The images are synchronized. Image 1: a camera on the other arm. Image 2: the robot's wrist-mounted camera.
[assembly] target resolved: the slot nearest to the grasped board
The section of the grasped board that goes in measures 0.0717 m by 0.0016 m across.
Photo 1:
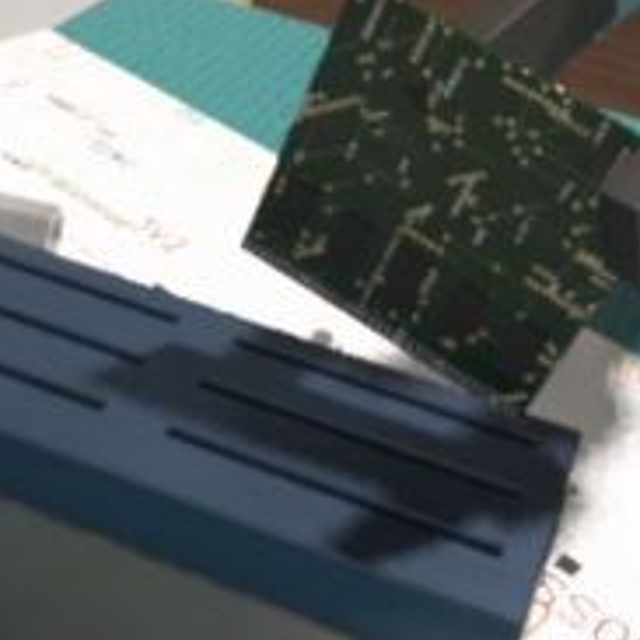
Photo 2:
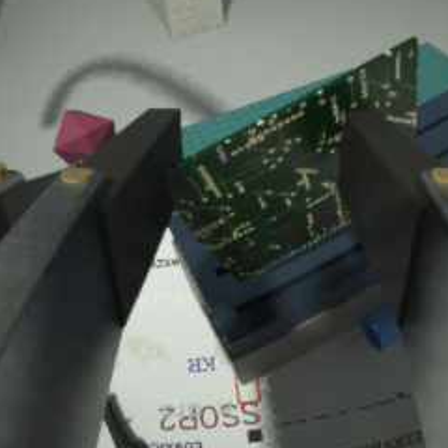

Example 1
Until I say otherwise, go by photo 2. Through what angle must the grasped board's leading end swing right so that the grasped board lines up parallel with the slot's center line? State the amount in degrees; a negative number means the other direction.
-10
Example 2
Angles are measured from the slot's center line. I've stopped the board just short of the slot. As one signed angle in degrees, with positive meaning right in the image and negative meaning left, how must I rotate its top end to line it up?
10°
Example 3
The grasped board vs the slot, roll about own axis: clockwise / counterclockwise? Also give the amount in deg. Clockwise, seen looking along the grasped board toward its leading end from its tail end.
Clockwise, 4°
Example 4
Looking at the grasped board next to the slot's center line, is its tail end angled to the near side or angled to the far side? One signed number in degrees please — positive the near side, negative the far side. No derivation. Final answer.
10
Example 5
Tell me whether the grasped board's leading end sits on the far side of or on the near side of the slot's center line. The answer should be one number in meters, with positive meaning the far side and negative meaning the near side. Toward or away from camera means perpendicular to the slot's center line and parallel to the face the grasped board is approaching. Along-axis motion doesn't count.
0.0046
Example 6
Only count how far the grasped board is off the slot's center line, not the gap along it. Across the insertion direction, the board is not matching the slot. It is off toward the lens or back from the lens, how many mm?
Back from the lens, 4.6 mm.
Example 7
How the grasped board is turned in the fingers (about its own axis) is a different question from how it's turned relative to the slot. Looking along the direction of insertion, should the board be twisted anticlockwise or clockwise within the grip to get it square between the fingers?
clockwise
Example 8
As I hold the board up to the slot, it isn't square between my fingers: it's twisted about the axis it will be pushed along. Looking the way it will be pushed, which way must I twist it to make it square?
Clockwise
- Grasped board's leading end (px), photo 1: (376, 332)
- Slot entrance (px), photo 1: (381, 389)
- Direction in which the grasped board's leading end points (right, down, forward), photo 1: [-0.35, 0.74, 0.57]
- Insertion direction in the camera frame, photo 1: [-0.13, 0.83, 0.55]
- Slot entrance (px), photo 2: (322, 267)
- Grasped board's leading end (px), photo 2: (328, 233)
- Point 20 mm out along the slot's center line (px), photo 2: (326, 240)
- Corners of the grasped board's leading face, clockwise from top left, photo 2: (242, 278), (406, 183), (408, 186), (244, 281)
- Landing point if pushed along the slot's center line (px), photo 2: (325, 257)
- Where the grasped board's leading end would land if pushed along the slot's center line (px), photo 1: (363, 393)
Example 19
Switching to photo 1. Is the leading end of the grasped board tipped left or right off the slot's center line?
Left
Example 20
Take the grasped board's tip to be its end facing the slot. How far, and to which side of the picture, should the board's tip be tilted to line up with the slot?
14° to the right
